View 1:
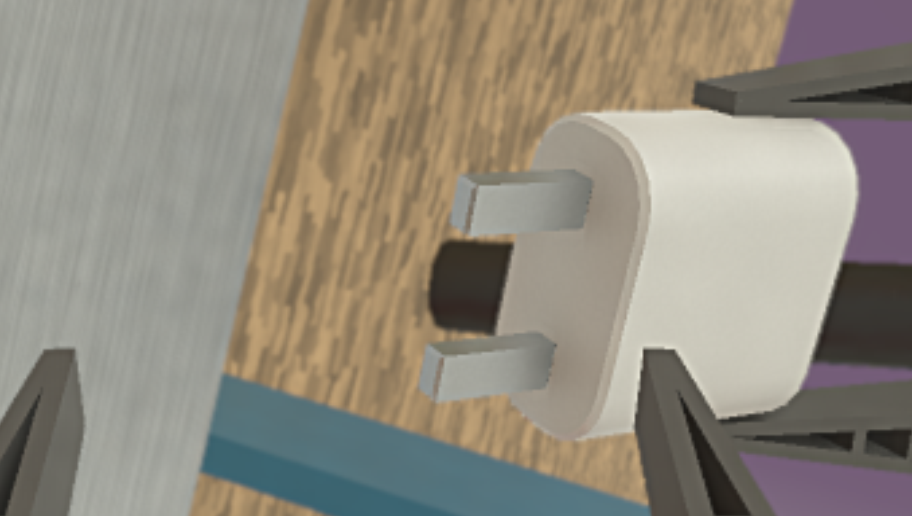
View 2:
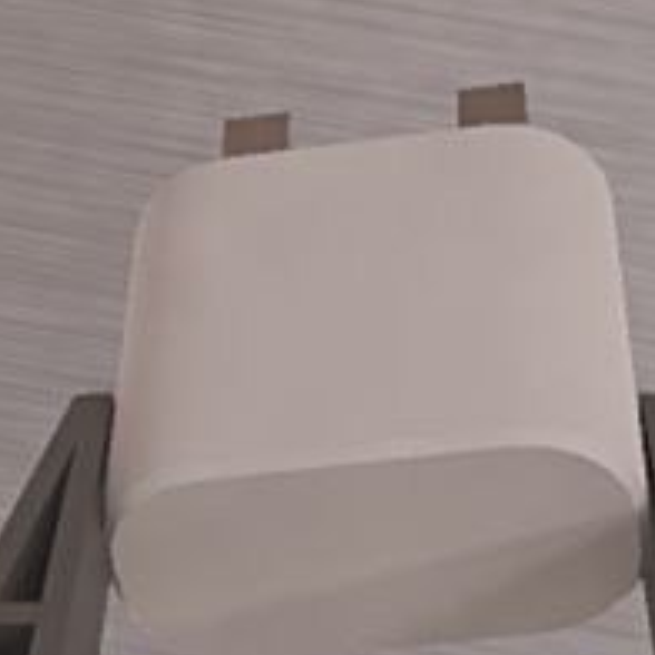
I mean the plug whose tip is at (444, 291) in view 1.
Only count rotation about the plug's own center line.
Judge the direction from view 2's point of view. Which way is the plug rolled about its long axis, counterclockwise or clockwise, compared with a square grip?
counterclockwise
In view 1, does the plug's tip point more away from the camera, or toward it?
toward
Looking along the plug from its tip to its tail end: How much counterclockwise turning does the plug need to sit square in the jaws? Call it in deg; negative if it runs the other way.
9
